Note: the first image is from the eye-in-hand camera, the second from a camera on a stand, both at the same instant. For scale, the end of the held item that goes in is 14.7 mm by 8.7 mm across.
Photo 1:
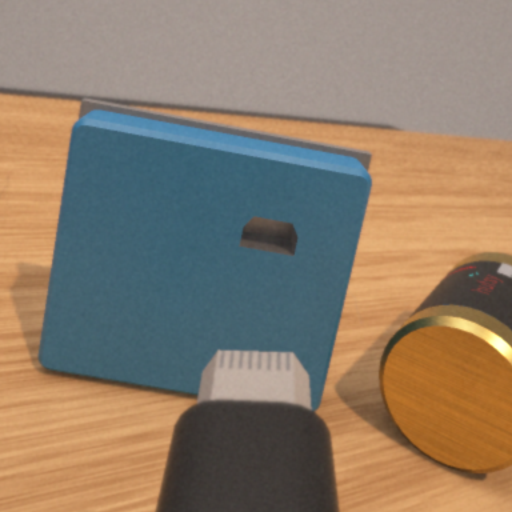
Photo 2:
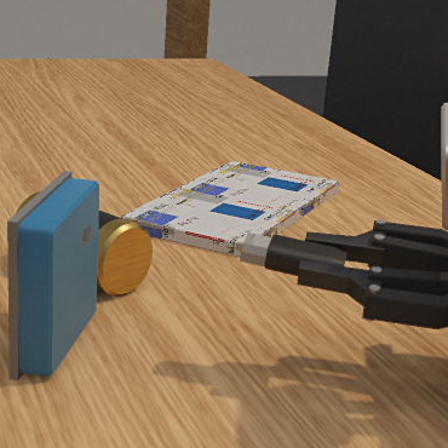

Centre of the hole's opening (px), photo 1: (270, 235)

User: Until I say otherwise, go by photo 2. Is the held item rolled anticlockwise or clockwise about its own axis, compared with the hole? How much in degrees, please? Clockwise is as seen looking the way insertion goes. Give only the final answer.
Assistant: 11° anticlockwise
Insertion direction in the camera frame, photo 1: [0.00, -0.17, 0.99]
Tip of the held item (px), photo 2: (244, 245)
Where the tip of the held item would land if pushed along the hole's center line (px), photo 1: (247, 203)
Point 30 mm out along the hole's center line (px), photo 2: (147, 243)
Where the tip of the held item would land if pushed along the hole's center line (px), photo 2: (82, 226)
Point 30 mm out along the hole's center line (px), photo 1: (276, 285)
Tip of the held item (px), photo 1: (255, 377)
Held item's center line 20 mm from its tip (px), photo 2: (286, 255)

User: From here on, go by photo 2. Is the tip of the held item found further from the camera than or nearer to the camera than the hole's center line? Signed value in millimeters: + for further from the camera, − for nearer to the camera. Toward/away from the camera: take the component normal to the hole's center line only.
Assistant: -9.6

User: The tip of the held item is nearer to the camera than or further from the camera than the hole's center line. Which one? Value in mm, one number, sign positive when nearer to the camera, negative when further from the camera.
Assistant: 9.6
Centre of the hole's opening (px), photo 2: (86, 236)

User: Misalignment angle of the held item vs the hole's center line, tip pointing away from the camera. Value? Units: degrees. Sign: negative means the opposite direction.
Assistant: 1

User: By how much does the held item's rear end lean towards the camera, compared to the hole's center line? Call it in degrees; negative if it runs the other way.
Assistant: 1

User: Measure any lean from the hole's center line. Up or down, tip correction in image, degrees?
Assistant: Down 6°

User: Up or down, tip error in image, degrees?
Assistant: Up 6°

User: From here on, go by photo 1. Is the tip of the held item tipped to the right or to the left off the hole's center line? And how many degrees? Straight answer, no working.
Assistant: 4° right

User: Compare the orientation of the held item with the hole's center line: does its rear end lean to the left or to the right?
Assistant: Left

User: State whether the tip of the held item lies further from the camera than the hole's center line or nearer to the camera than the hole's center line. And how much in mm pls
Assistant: 9.3 mm nearer

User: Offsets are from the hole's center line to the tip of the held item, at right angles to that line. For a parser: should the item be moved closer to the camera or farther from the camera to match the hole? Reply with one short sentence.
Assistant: It should be moved farther from the camera.
